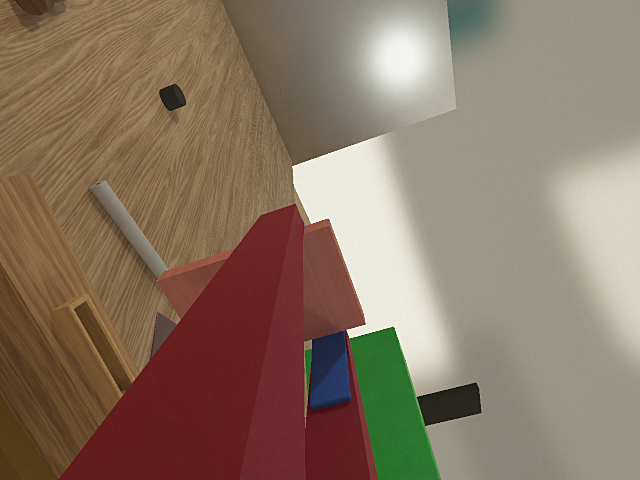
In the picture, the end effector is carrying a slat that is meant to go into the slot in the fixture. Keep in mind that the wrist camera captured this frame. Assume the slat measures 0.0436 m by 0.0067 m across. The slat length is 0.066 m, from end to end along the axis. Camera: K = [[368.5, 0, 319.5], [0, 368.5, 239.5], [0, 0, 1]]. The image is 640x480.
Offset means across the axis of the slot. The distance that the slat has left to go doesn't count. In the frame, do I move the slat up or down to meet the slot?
down

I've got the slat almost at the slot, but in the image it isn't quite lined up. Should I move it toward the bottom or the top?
bottom

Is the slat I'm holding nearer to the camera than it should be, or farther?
It's nearer than it should be.

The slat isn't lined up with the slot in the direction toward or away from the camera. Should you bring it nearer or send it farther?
Farther

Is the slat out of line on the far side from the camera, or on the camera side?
On the camera side, 6.3 mm.

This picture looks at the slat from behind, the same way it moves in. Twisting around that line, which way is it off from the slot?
Counterclockwise.

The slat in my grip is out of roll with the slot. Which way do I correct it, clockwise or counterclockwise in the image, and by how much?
Clockwise, by 10°.
